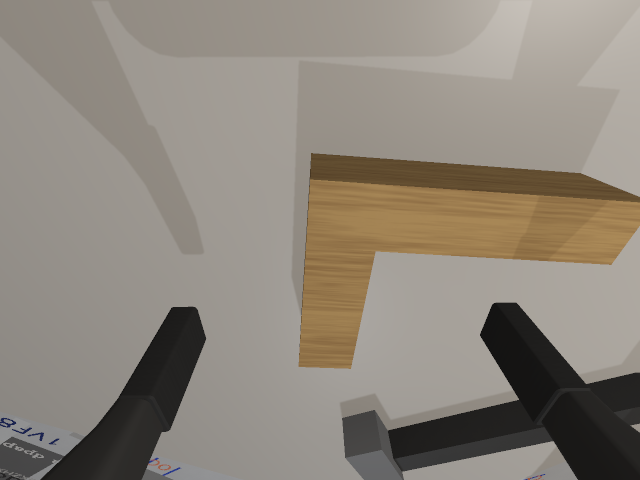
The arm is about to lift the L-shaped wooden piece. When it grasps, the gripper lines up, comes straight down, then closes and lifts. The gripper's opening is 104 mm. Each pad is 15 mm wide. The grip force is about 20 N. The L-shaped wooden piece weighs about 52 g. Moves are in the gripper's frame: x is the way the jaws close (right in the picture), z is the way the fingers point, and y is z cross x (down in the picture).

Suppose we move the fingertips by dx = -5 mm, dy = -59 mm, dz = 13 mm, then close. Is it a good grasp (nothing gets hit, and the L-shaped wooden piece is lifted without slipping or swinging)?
No.
